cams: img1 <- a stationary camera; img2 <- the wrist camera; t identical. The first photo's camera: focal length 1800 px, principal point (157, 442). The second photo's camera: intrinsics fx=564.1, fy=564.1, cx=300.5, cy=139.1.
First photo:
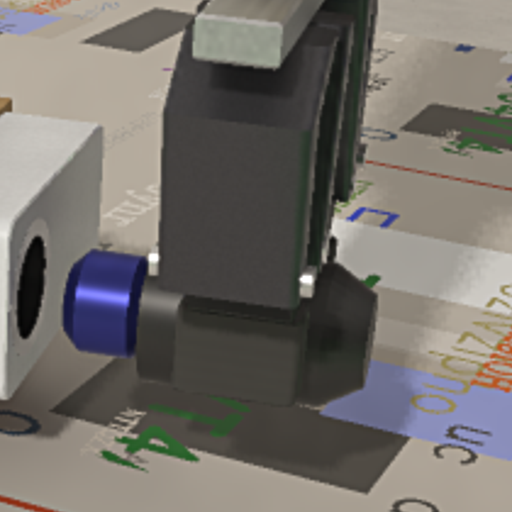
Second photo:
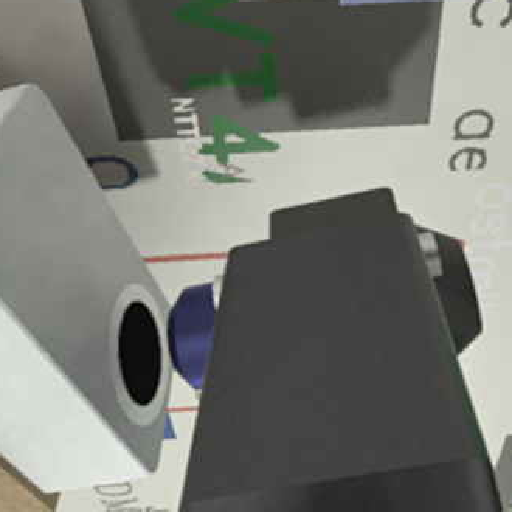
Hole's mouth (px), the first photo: (31, 287)
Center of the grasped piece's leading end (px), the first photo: (71, 298)
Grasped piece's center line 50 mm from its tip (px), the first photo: (366, 341)
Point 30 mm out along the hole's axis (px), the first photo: (205, 312)
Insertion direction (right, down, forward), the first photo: [-0.97, -0.15, 0.17]
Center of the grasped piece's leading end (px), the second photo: (180, 339)
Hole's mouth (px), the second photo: (141, 351)
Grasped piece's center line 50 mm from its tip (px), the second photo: (464, 285)
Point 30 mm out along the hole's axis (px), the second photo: (307, 320)
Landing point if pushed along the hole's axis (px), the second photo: (142, 347)
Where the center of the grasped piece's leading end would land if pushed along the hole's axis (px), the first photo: (31, 292)
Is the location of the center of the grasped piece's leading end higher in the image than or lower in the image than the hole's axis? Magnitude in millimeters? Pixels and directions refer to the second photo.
Higher, 0.7 mm
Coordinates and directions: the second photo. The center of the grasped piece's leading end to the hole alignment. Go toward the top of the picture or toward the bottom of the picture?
Down
